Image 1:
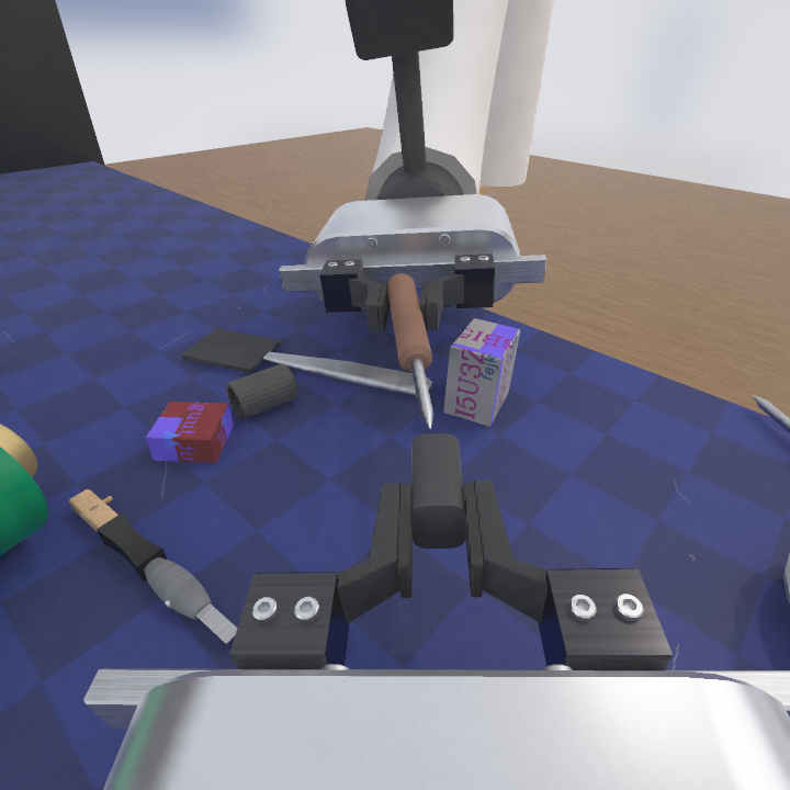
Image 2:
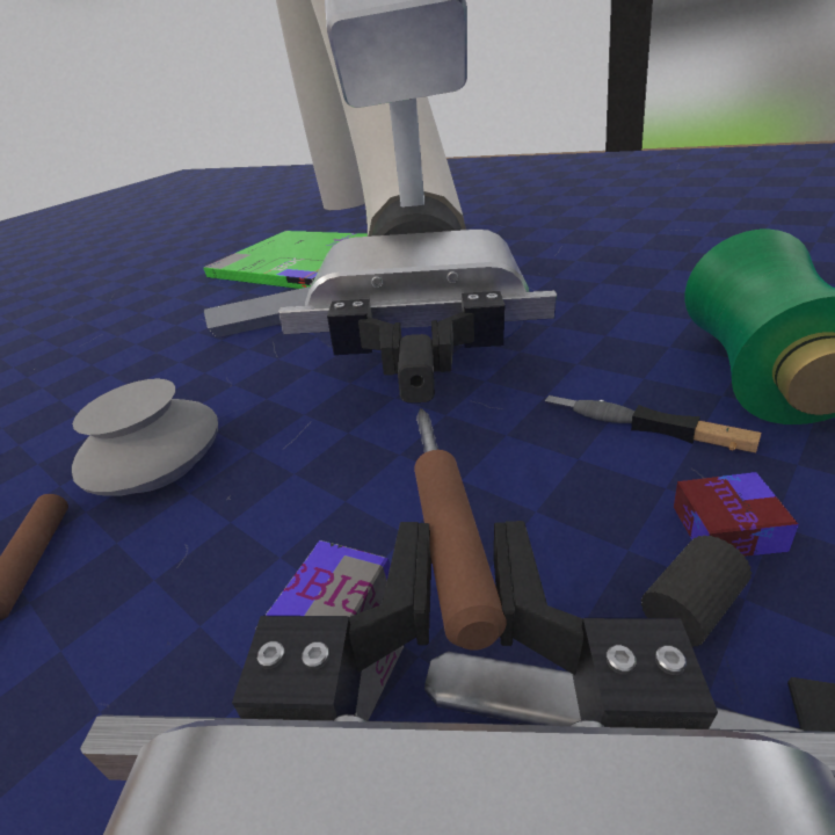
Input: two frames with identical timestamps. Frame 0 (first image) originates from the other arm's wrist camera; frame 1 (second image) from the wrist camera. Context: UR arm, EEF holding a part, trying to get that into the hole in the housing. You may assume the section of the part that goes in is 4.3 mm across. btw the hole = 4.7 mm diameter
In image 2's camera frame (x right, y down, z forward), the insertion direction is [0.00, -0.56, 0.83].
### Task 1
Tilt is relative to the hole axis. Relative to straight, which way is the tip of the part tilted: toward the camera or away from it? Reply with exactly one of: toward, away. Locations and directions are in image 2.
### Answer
away
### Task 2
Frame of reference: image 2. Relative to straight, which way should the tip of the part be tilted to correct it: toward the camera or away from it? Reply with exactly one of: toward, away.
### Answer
toward
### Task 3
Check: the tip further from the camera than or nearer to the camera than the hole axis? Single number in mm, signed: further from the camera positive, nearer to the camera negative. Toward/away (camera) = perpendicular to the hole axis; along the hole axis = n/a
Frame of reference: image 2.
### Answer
3.3
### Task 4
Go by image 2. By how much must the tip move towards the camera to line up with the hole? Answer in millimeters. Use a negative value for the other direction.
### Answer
3.3
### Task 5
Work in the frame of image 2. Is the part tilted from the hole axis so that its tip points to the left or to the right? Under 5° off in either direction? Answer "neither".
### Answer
Left
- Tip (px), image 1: (429, 429)
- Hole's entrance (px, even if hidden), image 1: (434, 450)
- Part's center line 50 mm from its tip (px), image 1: (411, 336)
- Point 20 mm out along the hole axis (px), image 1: (432, 405)
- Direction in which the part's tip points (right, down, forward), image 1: [0.09, 0.65, -0.76]
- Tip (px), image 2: (420, 408)
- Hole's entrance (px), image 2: (416, 381)
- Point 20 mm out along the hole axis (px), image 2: (416, 412)
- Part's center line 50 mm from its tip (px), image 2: (443, 499)
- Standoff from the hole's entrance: 12.8 mm
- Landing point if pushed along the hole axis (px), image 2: (420, 389)
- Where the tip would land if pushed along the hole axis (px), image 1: (430, 458)
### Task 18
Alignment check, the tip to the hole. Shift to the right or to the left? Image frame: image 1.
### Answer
Right
